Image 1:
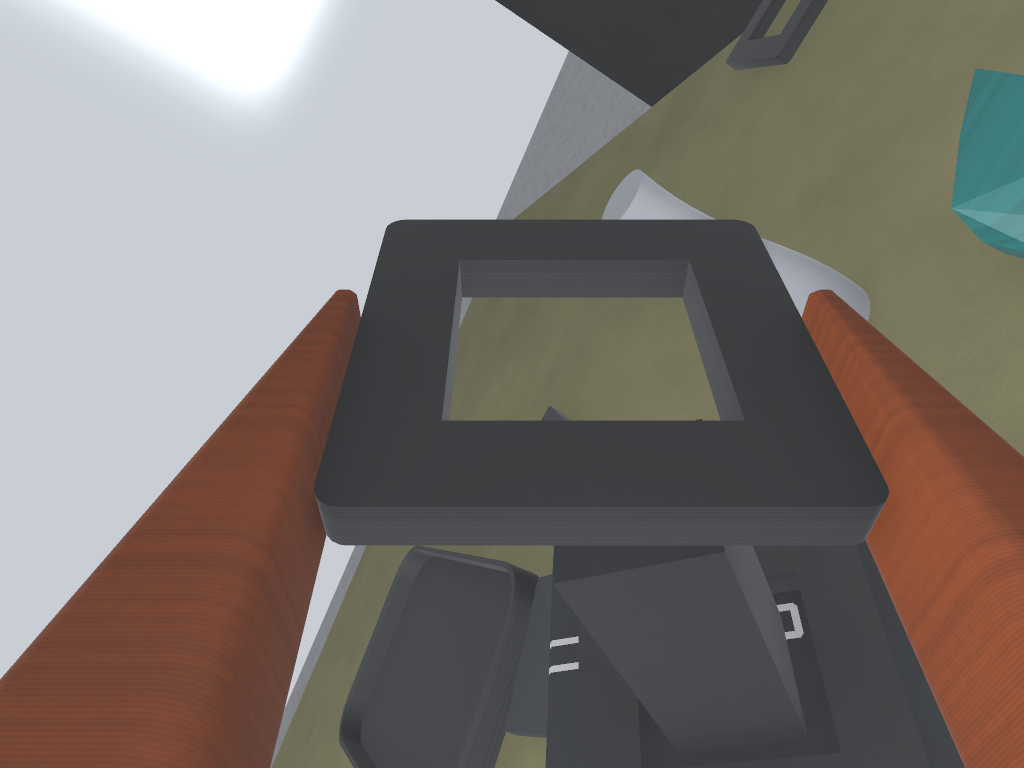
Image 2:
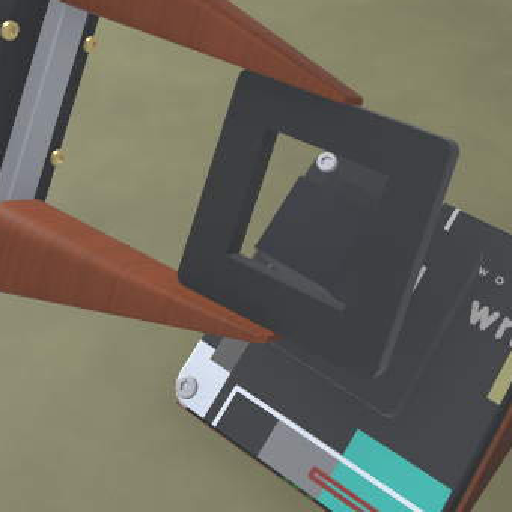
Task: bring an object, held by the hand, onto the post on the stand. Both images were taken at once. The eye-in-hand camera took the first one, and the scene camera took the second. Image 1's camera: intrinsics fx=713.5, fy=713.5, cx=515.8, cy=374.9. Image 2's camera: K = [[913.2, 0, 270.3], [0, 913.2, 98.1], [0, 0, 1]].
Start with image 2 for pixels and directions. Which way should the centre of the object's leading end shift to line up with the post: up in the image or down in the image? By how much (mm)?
3.7 mm up
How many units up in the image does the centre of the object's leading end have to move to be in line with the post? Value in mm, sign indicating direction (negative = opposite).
3.7
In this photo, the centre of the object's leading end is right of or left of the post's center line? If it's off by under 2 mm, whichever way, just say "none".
right
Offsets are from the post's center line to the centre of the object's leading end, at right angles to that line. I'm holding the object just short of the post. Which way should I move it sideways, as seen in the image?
Left.
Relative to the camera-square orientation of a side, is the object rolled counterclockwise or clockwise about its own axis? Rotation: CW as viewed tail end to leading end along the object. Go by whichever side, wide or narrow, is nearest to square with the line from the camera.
clockwise
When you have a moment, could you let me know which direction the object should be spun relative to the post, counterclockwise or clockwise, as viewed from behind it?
Clockwise
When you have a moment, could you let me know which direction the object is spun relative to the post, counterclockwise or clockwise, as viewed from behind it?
Counterclockwise
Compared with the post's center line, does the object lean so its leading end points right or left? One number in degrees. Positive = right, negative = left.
12
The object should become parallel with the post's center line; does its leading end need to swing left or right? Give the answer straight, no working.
left
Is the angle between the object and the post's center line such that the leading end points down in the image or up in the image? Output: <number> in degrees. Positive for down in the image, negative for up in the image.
-21
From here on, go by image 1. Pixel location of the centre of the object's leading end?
[579, 368]
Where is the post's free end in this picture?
[630, 497]
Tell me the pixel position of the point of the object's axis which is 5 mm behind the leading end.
[581, 337]
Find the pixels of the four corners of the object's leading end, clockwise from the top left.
[393, 255], [742, 255], [876, 547], [320, 547]
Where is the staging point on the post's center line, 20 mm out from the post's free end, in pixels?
[576, 397]
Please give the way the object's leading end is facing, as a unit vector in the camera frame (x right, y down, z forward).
[0.00, 0.76, 0.65]
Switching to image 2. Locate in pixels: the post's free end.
[312, 229]
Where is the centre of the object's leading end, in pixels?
[316, 215]
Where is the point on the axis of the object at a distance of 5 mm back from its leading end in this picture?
[306, 216]
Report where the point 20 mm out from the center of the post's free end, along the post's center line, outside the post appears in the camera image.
[289, 201]
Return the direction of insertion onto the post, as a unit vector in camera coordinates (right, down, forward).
[0.31, 0.45, 0.84]
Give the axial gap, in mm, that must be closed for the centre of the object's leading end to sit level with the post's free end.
18.4 mm
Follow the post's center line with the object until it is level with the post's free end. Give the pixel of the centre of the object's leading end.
[335, 241]
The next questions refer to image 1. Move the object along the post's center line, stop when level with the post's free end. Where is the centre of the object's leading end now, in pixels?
[626, 458]
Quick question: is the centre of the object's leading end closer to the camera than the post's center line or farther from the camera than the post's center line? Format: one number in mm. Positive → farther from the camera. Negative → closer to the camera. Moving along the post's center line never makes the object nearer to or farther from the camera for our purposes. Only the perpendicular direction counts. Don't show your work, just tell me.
6.7
